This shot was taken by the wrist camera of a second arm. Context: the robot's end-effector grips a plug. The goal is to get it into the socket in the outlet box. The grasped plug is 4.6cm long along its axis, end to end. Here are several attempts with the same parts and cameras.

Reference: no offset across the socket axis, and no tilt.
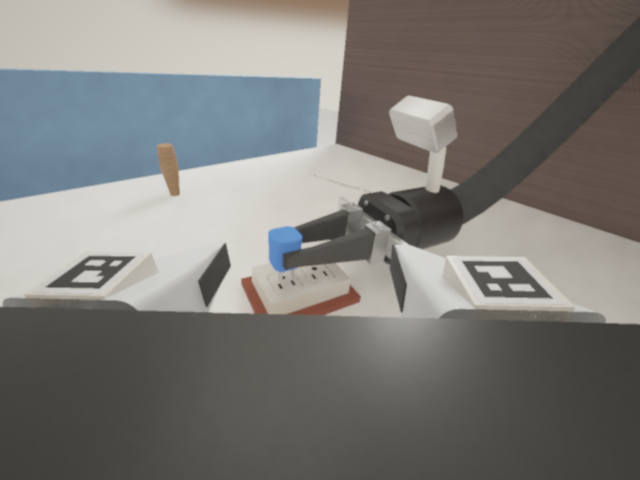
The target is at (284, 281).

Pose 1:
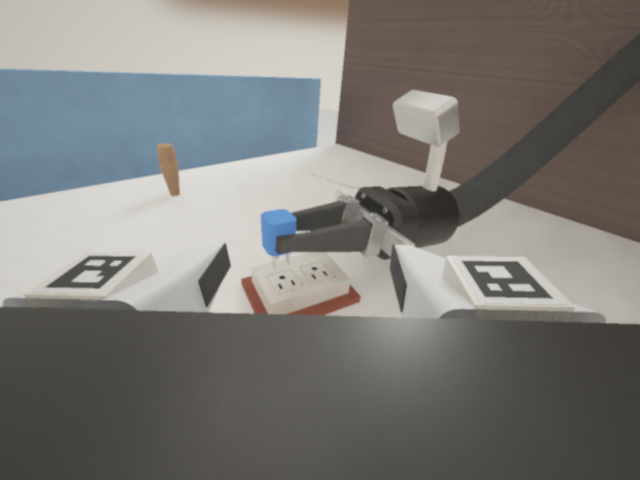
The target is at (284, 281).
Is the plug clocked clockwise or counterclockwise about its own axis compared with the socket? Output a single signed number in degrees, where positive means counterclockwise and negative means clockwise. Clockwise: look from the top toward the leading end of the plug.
0.0

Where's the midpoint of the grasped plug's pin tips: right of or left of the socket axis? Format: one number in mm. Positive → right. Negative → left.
-5

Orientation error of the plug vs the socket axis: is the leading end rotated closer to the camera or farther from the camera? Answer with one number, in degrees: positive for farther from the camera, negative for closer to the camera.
-1.4

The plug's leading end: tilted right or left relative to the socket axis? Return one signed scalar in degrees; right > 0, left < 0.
+0.6

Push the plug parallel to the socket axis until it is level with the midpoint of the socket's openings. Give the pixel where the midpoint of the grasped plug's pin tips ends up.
(279, 282)

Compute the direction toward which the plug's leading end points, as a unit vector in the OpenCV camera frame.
[-0.06, 0.86, 0.51]

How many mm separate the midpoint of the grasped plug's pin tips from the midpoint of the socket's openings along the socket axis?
24 mm

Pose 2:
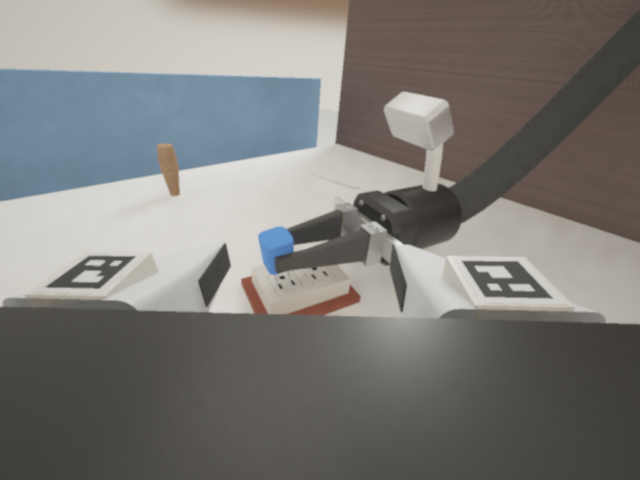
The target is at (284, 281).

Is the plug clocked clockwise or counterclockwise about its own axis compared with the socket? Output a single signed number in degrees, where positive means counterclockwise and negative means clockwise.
0.0

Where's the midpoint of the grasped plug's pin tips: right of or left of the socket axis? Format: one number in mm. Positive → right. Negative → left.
-4

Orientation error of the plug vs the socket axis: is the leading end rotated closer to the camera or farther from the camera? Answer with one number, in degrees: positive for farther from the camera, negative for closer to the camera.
+7.9

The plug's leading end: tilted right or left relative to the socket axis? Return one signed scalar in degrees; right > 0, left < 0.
+5.6

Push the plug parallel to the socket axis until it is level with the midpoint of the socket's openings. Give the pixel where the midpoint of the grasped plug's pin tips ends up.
(280, 282)

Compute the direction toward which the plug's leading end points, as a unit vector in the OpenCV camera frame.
[0.01, 0.76, 0.65]

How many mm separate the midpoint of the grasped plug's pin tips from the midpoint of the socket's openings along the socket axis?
9 mm

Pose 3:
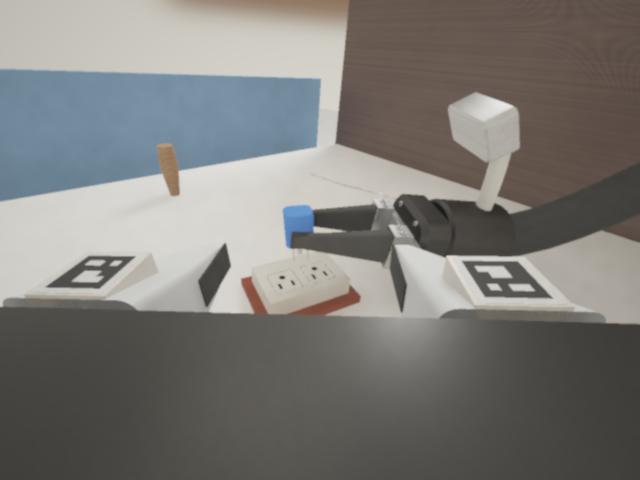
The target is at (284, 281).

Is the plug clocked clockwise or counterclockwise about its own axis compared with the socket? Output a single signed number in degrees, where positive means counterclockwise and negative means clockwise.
-19.6

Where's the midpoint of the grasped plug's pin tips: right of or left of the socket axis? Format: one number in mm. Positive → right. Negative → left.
+14

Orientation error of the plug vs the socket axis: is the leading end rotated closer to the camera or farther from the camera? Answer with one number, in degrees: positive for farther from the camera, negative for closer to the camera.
-4.9

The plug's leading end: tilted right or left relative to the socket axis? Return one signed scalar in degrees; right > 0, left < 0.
+5.2

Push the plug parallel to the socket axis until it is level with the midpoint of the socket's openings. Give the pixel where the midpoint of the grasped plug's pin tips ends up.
(299, 277)

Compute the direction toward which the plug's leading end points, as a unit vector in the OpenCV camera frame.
[0.02, 0.88, 0.47]

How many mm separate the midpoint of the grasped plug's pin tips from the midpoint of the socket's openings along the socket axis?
25 mm

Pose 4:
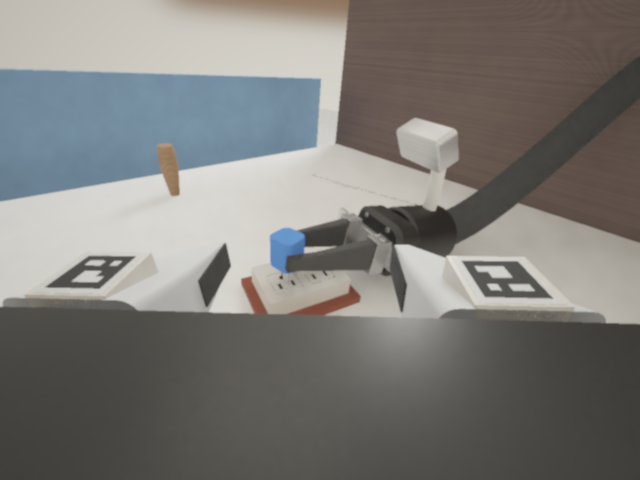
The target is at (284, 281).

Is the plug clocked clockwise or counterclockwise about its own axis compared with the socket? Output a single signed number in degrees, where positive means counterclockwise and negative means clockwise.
+22.6

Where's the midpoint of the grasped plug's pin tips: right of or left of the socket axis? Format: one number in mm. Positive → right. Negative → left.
+2

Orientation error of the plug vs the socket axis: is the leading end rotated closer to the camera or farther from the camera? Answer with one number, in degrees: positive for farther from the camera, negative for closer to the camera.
-0.3

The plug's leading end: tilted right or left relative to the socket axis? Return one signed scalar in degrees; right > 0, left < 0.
0.0

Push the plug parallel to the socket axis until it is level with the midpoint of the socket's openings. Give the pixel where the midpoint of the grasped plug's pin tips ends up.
(286, 280)

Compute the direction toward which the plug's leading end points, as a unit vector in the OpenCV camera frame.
[-0.07, 0.85, 0.53]

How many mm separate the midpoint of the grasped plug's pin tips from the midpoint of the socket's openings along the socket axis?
4 mm

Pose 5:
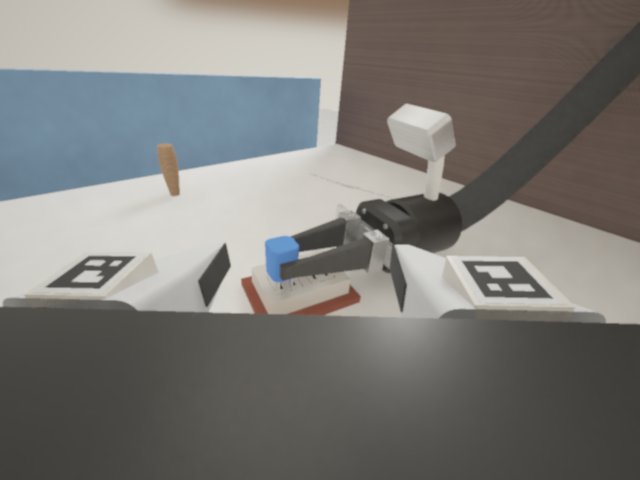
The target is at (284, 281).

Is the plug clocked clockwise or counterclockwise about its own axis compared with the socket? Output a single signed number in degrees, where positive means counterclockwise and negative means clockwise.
0.0

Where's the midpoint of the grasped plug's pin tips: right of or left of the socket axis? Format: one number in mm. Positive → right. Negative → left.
-2

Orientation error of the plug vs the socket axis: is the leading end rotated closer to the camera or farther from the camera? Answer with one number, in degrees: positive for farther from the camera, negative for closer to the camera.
-2.1

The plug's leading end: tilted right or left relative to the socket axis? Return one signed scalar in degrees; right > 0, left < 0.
+0.8

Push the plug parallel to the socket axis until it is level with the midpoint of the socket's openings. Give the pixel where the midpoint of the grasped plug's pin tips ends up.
(282, 286)

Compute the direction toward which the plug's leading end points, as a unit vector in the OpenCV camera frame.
[-0.05, 0.86, 0.51]

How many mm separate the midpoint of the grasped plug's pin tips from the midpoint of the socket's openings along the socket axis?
0 mm

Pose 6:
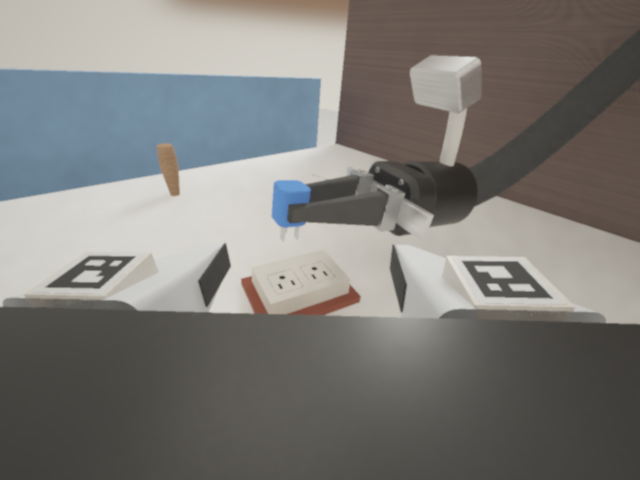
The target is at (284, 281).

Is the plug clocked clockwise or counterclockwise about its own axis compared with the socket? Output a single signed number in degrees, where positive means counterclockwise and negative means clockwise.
-1.0

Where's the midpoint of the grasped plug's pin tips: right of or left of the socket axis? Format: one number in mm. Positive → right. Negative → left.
+2

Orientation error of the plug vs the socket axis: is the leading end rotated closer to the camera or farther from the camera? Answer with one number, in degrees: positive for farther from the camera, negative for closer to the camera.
-1.9

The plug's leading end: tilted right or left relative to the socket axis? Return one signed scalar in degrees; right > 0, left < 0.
-4.4

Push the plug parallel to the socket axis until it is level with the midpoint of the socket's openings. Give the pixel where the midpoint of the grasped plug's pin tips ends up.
(286, 280)

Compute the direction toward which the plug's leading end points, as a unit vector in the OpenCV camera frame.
[-0.15, 0.86, 0.50]

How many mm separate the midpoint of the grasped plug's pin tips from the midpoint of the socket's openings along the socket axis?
50 mm

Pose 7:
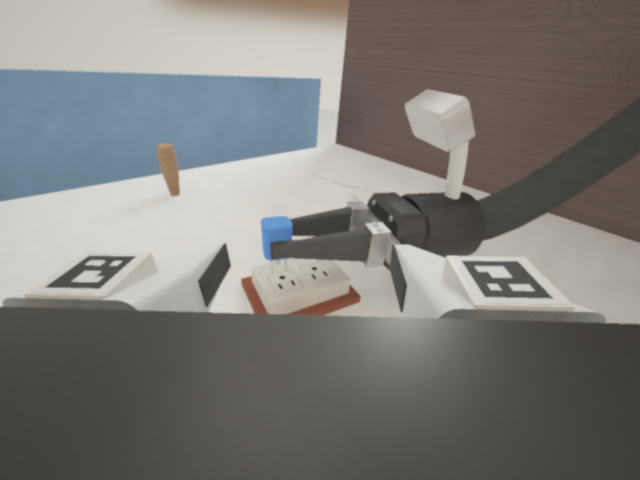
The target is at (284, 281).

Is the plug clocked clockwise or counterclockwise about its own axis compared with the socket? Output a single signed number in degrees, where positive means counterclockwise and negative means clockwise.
-12.4

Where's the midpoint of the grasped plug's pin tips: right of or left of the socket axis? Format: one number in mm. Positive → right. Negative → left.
-6

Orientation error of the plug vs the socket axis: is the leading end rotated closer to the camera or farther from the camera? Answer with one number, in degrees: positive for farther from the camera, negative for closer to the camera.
-5.7

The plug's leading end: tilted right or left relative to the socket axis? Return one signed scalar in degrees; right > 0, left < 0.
+2.1

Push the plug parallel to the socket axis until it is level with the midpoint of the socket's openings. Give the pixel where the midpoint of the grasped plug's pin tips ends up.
(278, 280)

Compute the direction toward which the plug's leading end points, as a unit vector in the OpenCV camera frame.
[-0.02, 0.89, 0.45]

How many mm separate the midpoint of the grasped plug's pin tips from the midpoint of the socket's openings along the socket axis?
16 mm
